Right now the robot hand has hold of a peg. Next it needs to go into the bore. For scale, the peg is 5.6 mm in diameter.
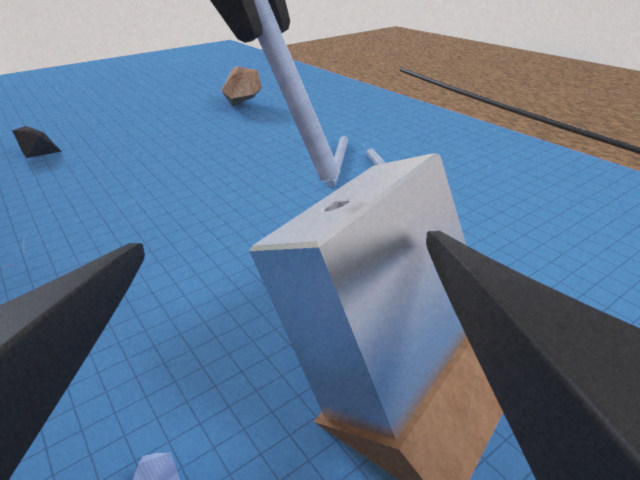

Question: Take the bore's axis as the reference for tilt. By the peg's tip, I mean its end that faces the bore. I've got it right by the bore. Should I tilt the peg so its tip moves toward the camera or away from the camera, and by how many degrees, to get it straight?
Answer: Tip toward the camera, 6.5°
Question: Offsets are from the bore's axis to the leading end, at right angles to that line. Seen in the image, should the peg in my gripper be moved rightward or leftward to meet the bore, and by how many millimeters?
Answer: Leftward, 1.3 mm
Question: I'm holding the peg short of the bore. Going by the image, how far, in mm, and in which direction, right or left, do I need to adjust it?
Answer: 1.3 mm, left
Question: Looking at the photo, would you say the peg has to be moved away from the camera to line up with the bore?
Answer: Yes
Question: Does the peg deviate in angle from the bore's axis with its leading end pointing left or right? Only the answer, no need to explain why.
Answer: right
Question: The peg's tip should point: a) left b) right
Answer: a
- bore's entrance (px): (335, 205)
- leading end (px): (330, 177)
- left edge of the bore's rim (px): (322, 210)
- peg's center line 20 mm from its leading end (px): (299, 105)
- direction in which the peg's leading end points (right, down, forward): [0.39, 0.83, 0.40]
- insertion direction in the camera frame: [0.35, 0.89, 0.29]
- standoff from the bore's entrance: 8.3 mm
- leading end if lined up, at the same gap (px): (325, 177)
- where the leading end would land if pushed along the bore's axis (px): (341, 206)
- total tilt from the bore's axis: 7.1°
